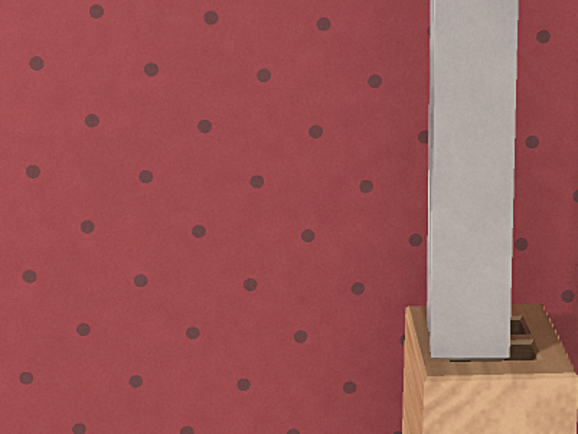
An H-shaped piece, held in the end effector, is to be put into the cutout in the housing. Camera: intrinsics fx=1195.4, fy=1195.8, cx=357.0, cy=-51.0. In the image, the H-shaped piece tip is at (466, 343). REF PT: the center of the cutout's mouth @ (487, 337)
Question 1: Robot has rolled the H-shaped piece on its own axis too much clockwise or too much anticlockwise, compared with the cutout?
clockwise
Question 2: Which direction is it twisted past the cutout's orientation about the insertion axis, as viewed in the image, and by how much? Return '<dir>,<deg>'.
clockwise,5
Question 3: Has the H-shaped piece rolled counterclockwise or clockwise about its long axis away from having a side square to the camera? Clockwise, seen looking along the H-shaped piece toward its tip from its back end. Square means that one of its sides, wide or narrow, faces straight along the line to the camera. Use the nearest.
Counterclockwise
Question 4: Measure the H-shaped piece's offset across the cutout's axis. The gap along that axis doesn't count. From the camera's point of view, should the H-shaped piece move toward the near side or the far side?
Toward the far side.
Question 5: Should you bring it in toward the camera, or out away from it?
Out away from it
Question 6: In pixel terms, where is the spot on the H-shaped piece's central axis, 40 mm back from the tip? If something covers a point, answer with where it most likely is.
(472, 16)
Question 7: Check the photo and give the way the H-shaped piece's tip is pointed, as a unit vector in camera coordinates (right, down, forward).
[0.00, 0.98, 0.18]
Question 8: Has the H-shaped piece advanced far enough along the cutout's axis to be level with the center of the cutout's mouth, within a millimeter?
Yes
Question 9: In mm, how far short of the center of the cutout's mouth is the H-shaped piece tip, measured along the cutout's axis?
0.2 mm
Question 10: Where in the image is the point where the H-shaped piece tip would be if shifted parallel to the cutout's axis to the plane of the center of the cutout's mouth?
(466, 344)
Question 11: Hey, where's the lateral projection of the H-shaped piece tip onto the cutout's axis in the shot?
(487, 335)
